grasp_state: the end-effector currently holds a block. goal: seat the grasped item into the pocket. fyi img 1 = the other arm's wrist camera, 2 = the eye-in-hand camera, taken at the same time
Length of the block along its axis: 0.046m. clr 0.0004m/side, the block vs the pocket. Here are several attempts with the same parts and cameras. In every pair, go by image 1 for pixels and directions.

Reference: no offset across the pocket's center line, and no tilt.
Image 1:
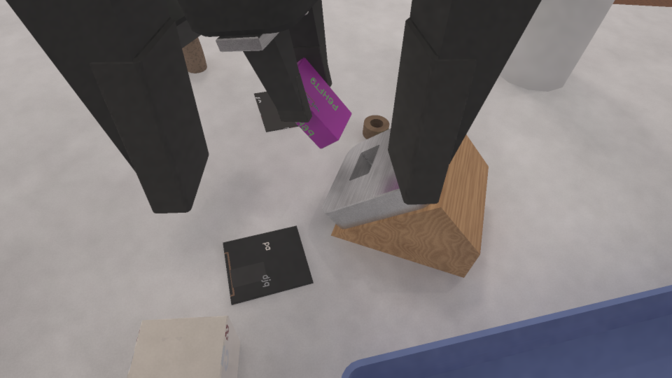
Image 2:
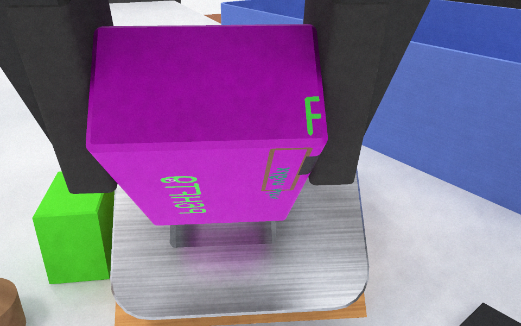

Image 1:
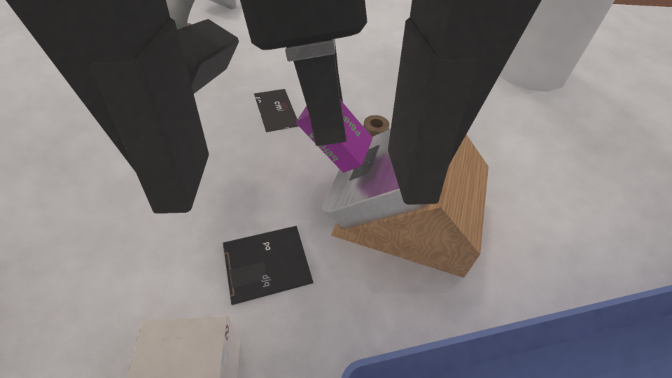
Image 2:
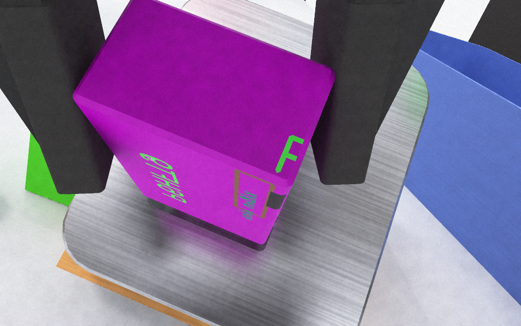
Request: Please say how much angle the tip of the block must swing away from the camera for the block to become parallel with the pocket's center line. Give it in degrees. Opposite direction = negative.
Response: 0

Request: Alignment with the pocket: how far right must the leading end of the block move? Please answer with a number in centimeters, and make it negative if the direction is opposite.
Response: 0.0

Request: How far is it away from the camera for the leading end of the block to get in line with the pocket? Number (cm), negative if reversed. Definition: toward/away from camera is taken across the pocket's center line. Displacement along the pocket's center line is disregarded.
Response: 0.0

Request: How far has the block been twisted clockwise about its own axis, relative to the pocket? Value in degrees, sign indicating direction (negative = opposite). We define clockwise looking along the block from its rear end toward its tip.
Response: 0
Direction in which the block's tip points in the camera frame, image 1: [0.64, 0.65, 0.42]

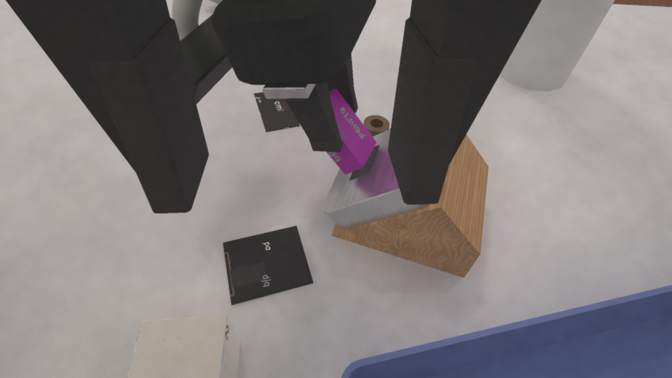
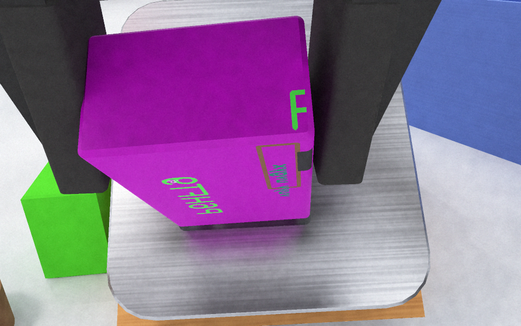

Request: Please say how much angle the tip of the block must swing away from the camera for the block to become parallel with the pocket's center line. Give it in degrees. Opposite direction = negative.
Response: 4

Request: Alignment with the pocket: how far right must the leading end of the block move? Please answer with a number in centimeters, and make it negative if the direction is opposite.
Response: 0.0

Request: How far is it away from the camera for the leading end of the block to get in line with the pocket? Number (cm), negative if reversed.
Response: 0.0

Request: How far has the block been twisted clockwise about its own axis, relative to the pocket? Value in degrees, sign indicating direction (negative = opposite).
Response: 0
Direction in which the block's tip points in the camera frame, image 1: [0.61, 0.71, 0.36]

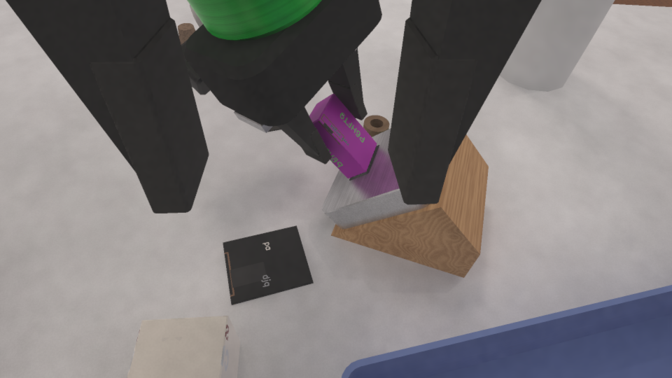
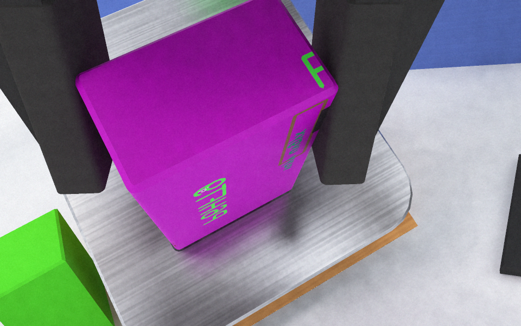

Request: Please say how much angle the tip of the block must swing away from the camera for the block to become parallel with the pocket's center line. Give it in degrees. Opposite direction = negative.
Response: 0

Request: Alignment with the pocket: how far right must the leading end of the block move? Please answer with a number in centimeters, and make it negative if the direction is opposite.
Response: 0.0

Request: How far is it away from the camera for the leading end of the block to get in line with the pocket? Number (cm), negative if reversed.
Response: 0.0

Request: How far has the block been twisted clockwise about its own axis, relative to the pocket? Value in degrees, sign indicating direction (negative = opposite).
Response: 0
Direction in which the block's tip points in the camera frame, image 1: [0.64, 0.64, 0.42]

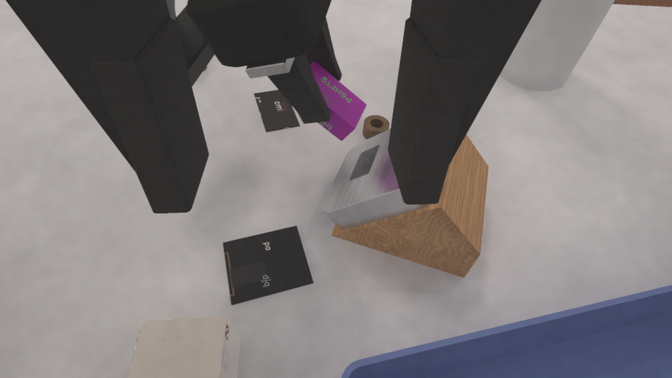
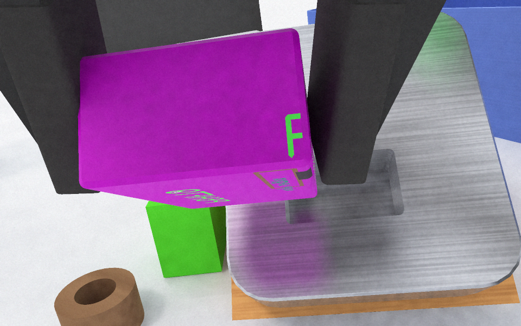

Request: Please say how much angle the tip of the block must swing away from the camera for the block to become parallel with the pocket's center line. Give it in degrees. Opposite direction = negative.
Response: 9

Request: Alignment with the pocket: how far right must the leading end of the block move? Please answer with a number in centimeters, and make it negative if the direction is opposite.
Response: -1.2

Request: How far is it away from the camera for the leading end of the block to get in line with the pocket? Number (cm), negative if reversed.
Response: -1.6

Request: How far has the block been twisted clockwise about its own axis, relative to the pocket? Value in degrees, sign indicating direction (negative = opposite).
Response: 0
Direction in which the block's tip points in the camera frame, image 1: [0.78, 0.58, 0.24]

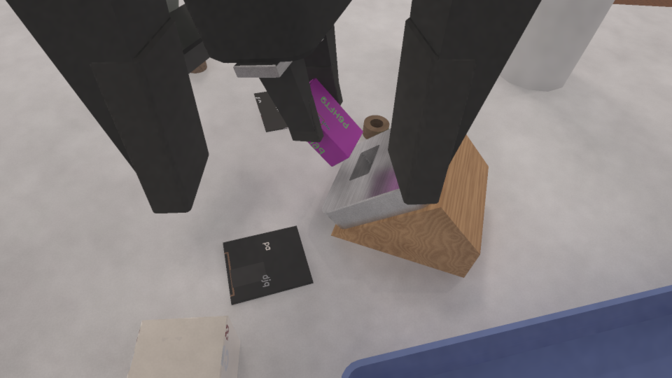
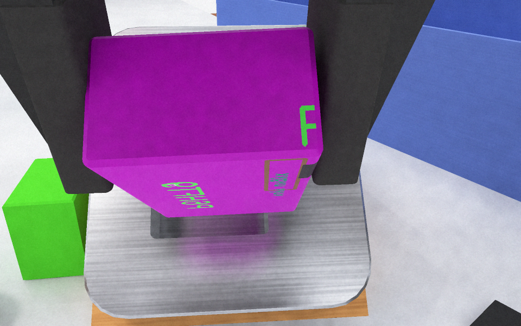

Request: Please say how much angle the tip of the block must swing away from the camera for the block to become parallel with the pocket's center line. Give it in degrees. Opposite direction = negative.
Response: 5

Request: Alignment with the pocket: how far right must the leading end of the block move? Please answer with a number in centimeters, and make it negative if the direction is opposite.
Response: 0.2

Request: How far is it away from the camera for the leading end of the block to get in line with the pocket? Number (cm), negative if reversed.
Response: 0.5

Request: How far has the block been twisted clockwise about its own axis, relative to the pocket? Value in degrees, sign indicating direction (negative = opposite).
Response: 0
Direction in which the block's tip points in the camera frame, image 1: [0.66, 0.67, 0.32]
